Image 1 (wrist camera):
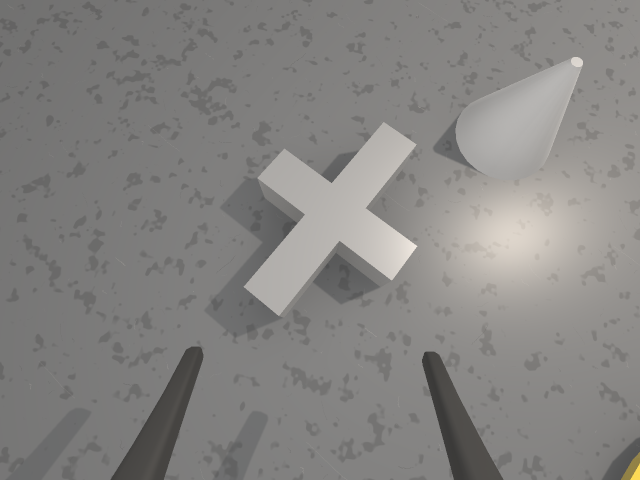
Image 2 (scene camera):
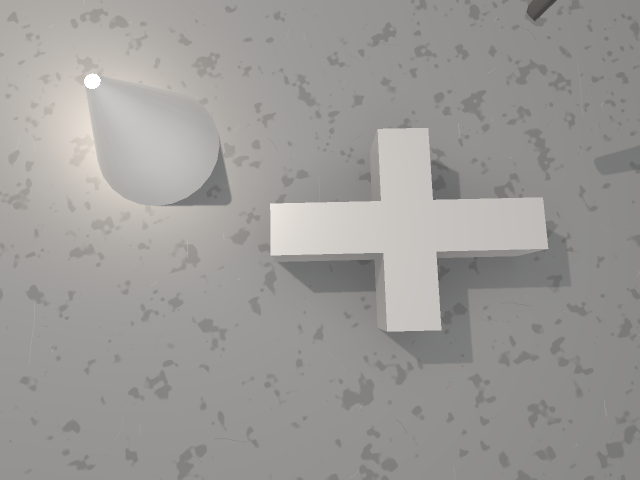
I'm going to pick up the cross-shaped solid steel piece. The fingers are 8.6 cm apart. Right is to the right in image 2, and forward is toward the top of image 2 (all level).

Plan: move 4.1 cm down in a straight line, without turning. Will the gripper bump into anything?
No
